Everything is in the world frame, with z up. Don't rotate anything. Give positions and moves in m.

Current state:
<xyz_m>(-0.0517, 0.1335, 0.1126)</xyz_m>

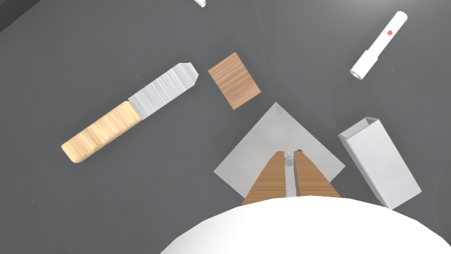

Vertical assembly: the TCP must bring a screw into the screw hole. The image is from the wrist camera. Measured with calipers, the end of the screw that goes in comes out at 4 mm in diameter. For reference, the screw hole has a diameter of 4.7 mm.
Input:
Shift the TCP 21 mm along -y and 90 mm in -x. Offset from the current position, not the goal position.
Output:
(-0.0900, -0.0210, 0.0000)
